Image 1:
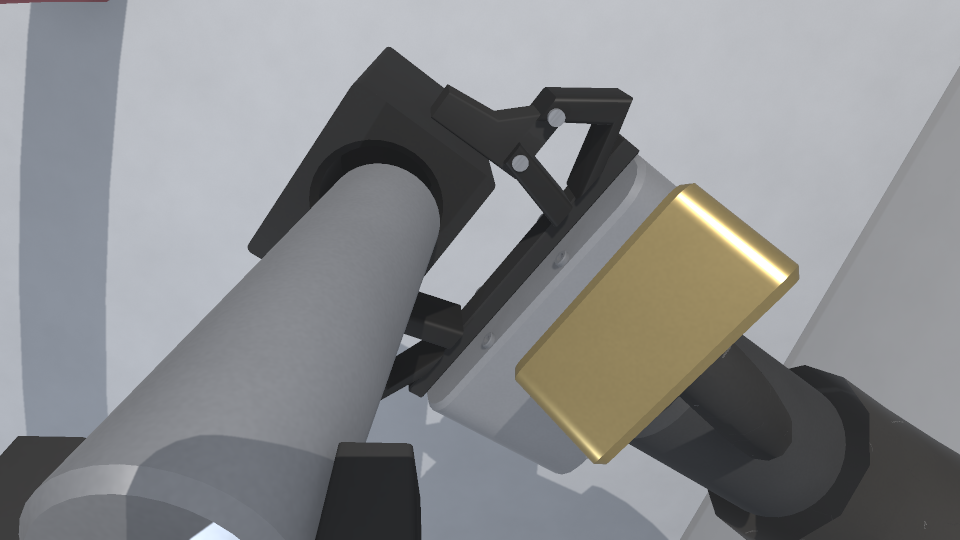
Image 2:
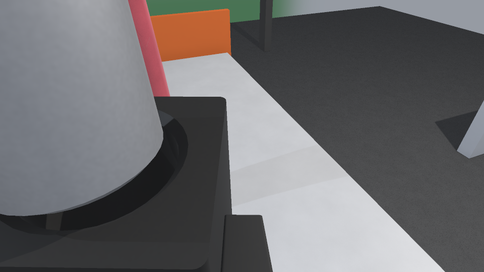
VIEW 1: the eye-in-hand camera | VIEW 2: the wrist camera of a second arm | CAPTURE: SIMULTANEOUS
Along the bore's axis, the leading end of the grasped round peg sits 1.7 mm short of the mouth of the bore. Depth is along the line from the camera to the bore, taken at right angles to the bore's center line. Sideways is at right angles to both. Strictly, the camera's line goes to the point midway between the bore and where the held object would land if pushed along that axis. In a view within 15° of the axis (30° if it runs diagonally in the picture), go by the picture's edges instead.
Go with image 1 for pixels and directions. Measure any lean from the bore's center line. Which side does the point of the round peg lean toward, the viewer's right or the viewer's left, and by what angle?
The viewer's right, 7°

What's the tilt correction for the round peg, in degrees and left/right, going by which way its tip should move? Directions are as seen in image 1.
7° left

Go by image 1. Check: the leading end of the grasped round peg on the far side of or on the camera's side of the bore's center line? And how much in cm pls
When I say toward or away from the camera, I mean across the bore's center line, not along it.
far side, 0.16 cm

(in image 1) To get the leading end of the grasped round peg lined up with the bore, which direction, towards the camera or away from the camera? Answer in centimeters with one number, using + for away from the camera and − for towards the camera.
-0.16
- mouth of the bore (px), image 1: (376, 205)
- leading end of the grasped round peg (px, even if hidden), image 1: (384, 216)
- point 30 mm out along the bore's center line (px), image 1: (361, 257)
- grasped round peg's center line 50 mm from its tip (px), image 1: (319, 322)
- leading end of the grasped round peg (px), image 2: (82, 159)
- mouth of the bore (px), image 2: (97, 154)
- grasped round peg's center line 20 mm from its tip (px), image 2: (26, 39)
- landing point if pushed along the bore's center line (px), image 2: (86, 166)
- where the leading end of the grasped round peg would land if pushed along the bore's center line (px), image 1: (385, 214)
